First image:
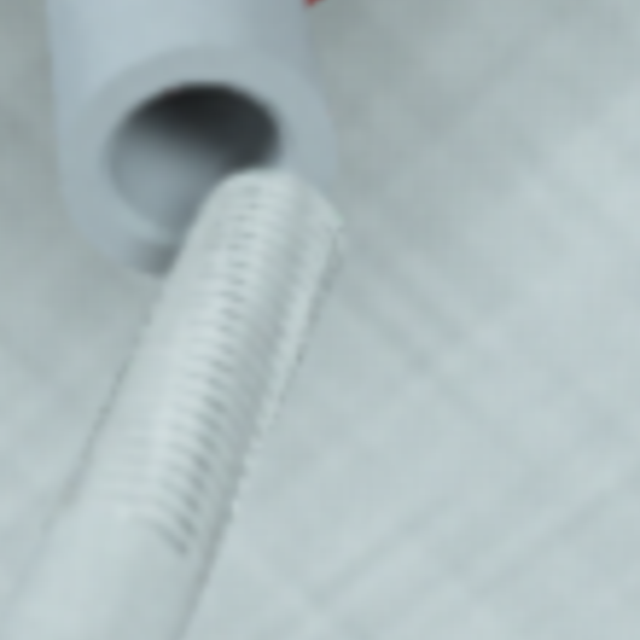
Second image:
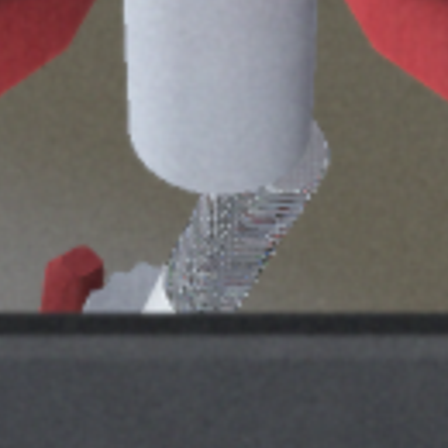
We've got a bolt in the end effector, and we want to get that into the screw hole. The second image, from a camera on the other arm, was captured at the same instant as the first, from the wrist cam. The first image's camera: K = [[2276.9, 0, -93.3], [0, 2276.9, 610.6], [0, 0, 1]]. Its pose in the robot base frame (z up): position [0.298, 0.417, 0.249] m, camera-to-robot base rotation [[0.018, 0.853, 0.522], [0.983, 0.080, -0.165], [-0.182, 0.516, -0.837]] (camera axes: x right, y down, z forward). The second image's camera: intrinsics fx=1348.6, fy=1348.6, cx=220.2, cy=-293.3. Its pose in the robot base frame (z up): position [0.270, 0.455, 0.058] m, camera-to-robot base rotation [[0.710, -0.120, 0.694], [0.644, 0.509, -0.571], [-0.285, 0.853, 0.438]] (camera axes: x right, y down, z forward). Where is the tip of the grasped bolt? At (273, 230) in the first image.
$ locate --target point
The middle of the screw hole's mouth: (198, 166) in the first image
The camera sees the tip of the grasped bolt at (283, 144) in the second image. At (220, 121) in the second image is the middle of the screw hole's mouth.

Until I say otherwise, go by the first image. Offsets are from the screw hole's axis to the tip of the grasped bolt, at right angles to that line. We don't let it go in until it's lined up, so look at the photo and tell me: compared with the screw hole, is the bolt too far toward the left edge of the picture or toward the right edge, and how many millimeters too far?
Toward the right edge, 3.3 mm
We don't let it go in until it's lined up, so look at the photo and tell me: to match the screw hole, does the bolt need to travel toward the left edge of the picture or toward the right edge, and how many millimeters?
Toward the left edge, 3.3 mm
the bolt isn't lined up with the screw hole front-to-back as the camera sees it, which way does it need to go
forward, toward the camera
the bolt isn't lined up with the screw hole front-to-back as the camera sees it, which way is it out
back, away from the camera
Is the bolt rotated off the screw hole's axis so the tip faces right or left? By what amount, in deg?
21 degrees right
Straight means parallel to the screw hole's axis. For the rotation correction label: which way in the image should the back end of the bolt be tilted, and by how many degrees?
Right, 21°
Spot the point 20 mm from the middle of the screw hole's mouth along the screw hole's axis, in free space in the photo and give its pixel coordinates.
(234, 410)
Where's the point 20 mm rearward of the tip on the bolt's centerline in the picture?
(164, 468)
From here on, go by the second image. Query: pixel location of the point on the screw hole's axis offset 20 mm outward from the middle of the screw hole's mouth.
(220, 288)
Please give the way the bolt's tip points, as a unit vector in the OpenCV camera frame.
[0.24, -0.69, -0.69]
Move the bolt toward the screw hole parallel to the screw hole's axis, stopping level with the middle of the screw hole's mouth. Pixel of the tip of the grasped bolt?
(283, 130)
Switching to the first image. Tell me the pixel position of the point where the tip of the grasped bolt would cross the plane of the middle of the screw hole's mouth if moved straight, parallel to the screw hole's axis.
(270, 213)
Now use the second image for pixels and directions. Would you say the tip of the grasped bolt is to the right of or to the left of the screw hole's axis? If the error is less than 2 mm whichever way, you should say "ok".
Right
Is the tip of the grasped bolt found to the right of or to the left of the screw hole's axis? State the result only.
Right
